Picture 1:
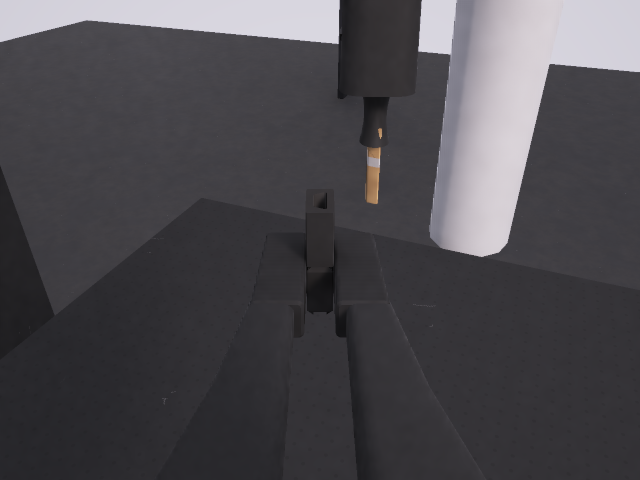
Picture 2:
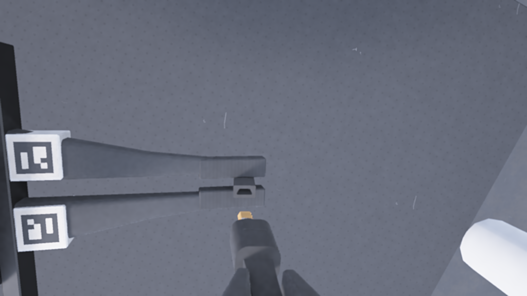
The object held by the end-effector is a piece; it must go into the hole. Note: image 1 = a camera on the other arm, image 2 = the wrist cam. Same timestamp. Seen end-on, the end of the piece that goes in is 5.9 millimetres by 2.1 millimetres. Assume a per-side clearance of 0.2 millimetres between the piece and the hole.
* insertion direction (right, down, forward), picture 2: [-0.08, -0.17, 0.98]
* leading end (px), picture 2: [245, 213]
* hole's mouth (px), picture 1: [319, 200]
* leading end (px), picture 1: [371, 197]
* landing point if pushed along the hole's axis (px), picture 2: [245, 213]
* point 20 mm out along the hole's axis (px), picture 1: [319, 92]
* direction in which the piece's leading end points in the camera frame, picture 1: [0.00, 0.87, 0.49]
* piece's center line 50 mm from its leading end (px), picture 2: [263, 287]
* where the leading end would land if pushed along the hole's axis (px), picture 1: [371, 199]
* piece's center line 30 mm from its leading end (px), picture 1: [379, 21]
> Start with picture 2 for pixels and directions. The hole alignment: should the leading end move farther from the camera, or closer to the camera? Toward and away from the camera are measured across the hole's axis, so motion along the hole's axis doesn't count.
closer
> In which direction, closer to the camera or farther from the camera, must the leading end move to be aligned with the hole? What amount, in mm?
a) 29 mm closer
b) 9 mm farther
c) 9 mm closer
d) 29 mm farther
c
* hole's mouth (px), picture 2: [244, 191]
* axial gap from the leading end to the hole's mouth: 0 mm
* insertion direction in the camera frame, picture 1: [0.00, 0.84, 0.55]
